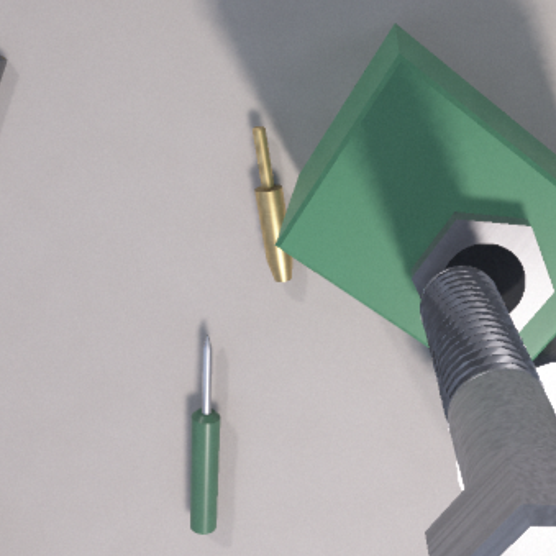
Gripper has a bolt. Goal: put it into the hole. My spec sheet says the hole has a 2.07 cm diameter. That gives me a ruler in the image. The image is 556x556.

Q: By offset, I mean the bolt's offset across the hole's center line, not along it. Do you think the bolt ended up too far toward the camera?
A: No
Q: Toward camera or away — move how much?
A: 2.1 mm toward the camera.
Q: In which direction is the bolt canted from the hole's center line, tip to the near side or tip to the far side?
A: near side
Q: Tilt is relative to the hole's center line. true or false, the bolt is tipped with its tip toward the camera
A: true
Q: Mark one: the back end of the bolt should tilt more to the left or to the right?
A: left
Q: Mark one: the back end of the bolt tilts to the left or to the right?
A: right
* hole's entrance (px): (483, 285)
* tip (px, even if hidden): (459, 303)
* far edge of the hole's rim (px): (492, 323)
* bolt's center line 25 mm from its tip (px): (475, 349)
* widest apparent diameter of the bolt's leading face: 75 px
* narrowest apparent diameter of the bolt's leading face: 68 px
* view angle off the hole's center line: 22°
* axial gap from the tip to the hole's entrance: 1.6 mm
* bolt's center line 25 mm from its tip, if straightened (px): (468, 348)
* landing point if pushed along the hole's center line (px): (458, 300)
